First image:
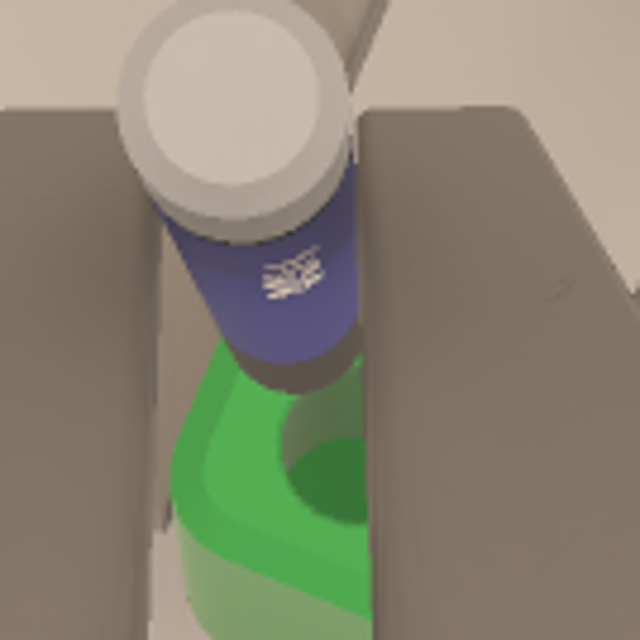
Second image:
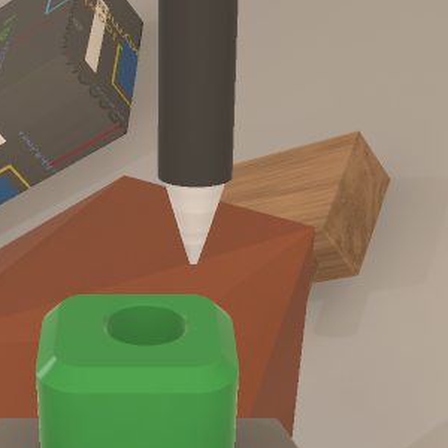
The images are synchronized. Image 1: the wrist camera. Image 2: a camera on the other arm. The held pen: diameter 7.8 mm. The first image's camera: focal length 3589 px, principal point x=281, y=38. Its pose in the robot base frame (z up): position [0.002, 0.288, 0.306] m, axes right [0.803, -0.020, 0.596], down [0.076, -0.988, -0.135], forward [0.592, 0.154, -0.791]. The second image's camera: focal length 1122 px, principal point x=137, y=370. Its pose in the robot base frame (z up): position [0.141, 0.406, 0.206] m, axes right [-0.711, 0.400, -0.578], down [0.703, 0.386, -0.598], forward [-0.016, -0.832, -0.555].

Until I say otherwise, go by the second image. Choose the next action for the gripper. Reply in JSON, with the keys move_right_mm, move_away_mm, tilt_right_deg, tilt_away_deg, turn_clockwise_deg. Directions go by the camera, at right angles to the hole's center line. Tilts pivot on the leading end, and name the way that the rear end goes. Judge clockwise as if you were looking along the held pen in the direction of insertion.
{"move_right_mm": -5.2, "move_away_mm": 2.6, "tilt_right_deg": 0, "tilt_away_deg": -6, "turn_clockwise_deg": 0}
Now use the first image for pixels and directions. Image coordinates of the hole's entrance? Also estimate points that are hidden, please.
x=359, y=443
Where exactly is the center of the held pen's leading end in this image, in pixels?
x=300, y=338
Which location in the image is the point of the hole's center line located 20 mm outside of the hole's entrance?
x=369, y=382
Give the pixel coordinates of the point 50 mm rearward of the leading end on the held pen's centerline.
x=270, y=233
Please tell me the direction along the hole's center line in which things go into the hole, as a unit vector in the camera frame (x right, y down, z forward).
[-0.01, 0.27, 0.96]
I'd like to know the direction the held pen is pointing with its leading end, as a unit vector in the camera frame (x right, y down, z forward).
[0.03, 0.17, 0.98]
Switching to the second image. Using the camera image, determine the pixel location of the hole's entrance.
x=145, y=323
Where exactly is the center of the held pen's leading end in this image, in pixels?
x=193, y=263
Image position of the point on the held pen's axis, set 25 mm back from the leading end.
x=197, y=24
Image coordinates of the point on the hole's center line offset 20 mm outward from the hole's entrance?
x=146, y=158
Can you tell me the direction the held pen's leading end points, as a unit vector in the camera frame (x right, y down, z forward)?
[0.00, 0.90, 0.44]
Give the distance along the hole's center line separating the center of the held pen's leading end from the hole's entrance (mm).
9 mm
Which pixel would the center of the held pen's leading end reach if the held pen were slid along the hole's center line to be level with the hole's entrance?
x=191, y=335
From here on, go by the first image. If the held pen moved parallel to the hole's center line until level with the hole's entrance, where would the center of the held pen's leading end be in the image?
x=298, y=367
